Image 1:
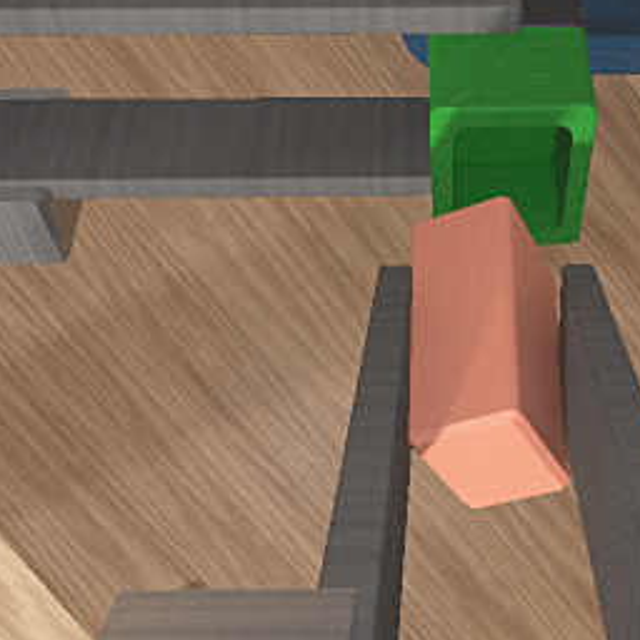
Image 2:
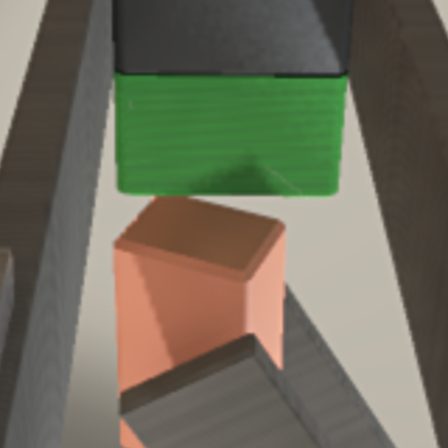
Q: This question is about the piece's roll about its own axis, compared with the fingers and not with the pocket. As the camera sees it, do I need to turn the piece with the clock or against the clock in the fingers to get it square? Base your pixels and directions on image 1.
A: with
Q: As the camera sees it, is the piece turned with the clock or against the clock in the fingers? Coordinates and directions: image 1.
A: against
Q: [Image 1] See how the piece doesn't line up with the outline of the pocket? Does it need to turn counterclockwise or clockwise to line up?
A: clockwise
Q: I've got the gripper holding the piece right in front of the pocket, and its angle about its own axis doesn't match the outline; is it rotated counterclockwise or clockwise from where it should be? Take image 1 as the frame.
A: It's rotated 25° counterclockwise from where it should be.
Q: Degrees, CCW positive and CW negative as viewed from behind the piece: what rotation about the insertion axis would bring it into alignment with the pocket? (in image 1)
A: -25°
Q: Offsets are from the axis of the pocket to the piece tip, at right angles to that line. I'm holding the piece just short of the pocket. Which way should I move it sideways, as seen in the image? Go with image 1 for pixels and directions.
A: Right.
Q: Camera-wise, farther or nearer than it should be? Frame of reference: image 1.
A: Farther
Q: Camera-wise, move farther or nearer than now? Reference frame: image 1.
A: Nearer
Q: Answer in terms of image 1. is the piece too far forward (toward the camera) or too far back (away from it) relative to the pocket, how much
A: too far back, 2.6 mm
